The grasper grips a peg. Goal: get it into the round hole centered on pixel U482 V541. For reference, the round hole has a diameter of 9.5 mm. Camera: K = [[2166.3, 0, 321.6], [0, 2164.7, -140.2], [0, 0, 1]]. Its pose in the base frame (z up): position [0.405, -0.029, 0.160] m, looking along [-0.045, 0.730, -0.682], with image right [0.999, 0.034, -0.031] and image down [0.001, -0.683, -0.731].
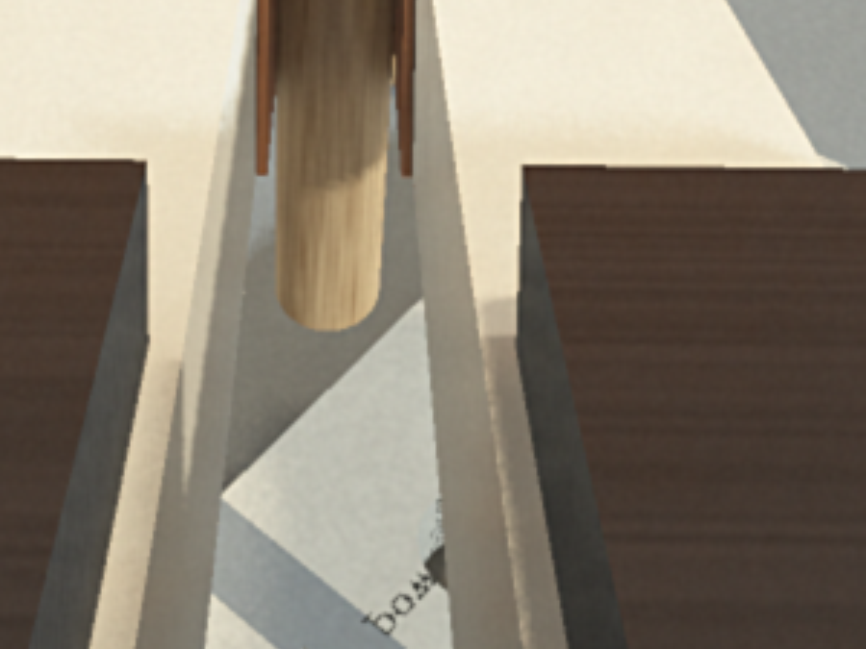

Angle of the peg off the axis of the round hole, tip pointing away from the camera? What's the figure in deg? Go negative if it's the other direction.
3
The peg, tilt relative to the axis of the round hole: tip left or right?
Left
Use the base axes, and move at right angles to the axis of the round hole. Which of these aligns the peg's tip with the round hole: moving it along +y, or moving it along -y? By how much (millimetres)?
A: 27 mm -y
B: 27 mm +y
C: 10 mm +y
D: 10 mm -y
D
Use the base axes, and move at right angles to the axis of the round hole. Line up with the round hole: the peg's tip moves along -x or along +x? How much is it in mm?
11 mm +x
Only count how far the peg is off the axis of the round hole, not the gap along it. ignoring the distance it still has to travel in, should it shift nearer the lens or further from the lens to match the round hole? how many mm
nearer the lens, 10 mm
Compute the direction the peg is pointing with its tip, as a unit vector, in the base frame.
[-0.05, 0.04, -1.00]
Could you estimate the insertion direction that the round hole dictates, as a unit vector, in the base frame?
[0.00, 0.00, -1.00]
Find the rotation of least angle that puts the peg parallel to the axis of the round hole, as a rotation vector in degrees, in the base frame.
[-2, -3, 0]
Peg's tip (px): x=327, y=286
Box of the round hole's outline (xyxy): [417, 482, 548, 602]
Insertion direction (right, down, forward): [0.03, 0.73, 0.68]
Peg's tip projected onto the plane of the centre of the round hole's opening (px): x=333, y=423
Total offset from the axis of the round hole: 15 mm
